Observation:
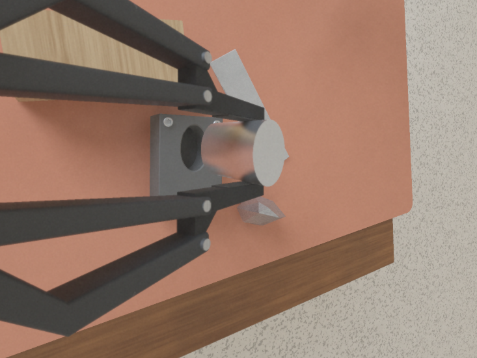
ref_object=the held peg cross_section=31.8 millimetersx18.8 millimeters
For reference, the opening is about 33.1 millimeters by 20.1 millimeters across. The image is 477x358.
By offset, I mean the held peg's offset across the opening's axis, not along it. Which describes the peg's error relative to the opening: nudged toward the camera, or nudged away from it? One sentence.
It's nudged toward the camera.
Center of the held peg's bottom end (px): [214, 148]
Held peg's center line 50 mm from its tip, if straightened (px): [259, 150]
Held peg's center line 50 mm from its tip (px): [261, 152]
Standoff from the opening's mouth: 37.4 mm
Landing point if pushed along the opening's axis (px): [192, 148]
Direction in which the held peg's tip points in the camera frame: [-0.56, -0.05, 0.83]
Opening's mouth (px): [194, 148]
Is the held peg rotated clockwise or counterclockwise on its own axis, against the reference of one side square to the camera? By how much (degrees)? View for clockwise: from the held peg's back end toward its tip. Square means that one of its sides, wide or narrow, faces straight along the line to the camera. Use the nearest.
Counterclockwise, 4°
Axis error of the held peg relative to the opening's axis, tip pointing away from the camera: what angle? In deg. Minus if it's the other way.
-2
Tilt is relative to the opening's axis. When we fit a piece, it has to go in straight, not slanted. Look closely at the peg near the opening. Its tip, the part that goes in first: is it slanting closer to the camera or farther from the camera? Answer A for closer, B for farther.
A
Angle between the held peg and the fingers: 65°
